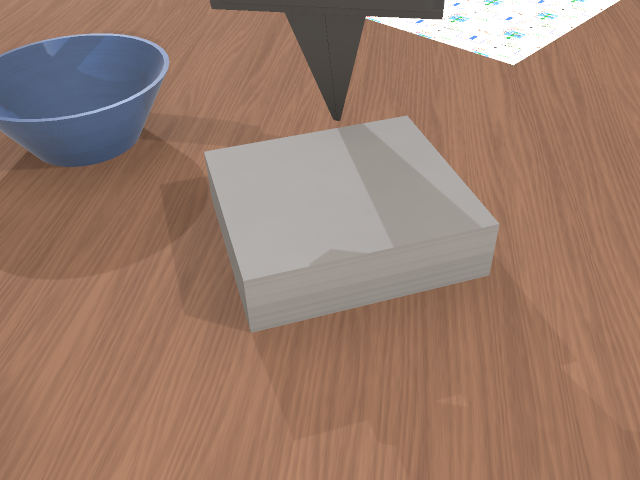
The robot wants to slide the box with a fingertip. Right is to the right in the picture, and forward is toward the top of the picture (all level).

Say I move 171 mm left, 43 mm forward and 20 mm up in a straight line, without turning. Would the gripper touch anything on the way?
Yes.
